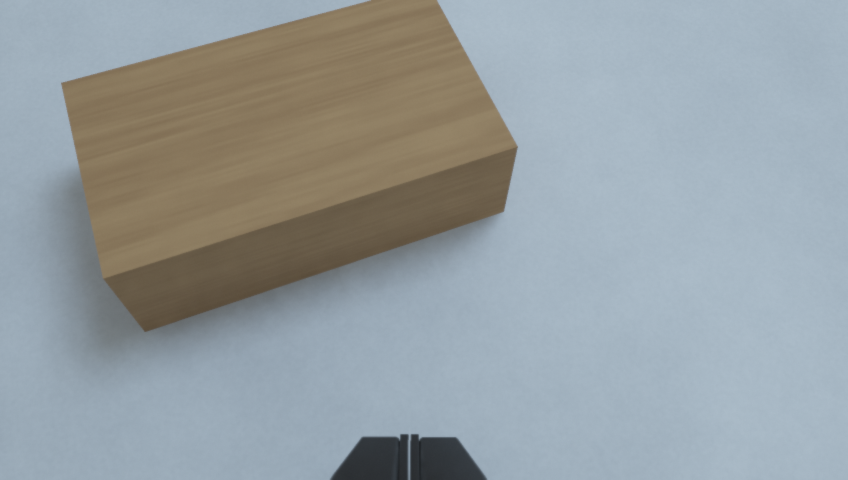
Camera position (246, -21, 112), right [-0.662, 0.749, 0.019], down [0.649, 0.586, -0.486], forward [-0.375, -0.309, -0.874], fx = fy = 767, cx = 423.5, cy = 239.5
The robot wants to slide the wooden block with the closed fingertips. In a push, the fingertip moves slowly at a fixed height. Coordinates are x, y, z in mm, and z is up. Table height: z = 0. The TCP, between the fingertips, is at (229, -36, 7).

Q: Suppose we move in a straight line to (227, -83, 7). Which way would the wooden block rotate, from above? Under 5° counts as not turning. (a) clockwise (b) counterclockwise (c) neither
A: a

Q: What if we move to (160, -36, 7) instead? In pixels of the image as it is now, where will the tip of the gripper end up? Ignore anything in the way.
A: (682, 153)
